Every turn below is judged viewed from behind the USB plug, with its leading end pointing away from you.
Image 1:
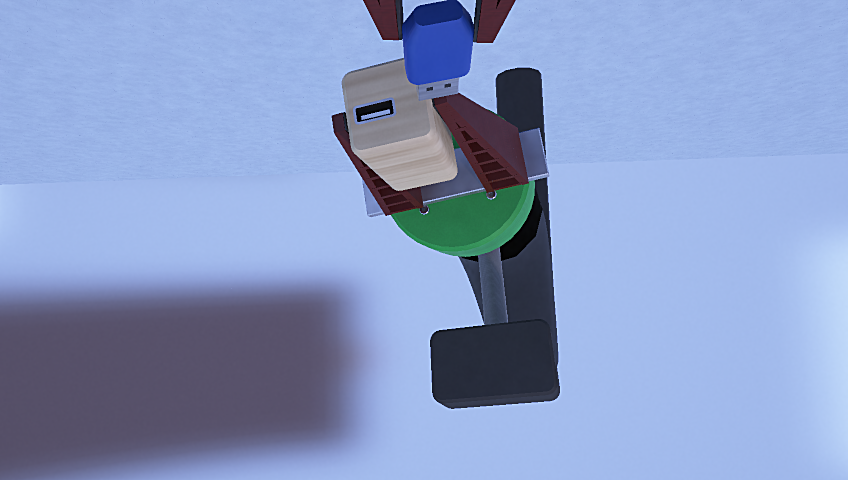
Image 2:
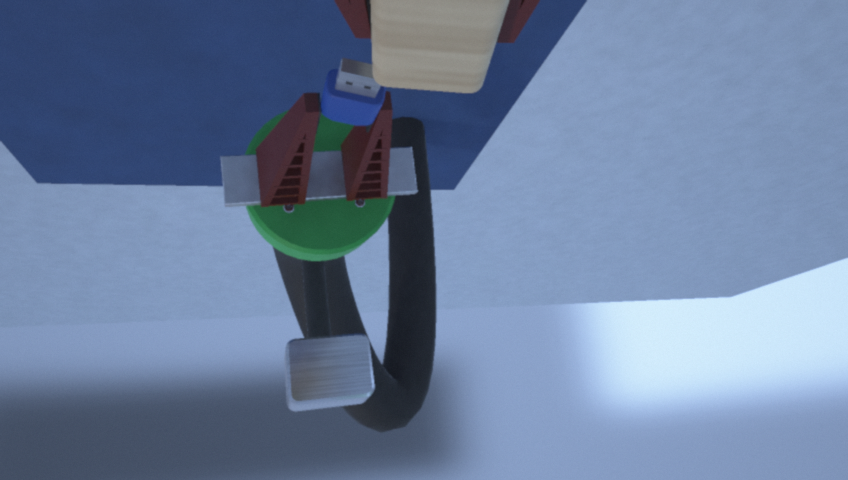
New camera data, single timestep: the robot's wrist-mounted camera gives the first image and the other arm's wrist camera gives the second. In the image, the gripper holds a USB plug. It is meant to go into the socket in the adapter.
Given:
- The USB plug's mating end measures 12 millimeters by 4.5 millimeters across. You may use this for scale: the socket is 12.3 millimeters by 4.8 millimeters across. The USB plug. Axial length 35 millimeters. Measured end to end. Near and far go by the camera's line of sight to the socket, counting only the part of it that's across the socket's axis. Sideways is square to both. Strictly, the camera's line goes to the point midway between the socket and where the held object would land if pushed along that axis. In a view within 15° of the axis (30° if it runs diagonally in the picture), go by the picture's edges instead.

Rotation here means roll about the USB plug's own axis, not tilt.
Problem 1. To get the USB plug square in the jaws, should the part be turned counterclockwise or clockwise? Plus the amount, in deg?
14.5° clockwise
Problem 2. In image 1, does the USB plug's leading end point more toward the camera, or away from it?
away
